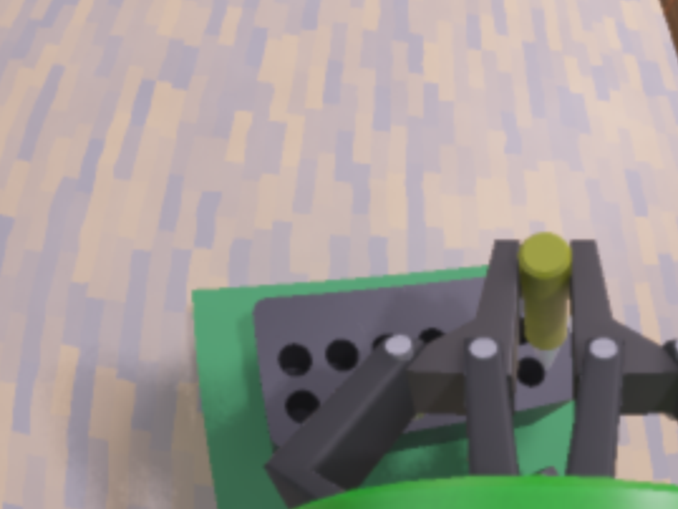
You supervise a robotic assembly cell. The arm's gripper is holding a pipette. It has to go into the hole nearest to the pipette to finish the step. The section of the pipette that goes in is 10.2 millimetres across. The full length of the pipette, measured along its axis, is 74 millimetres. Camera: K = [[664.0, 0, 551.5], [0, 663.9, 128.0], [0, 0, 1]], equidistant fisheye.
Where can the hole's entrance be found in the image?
x=530, y=371
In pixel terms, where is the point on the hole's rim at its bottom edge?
x=529, y=387
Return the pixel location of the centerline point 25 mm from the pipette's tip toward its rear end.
x=546, y=337
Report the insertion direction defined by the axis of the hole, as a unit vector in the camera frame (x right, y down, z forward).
[-0.36, 0.58, 0.73]
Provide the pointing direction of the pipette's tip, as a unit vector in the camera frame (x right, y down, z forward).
[0.00, 0.62, 0.78]
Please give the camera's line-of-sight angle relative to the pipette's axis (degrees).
18.1
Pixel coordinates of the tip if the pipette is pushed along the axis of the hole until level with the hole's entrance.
x=529, y=380
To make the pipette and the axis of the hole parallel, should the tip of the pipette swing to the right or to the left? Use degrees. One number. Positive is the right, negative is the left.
-21.0
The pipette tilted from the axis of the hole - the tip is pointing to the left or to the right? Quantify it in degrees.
21.0 degrees right
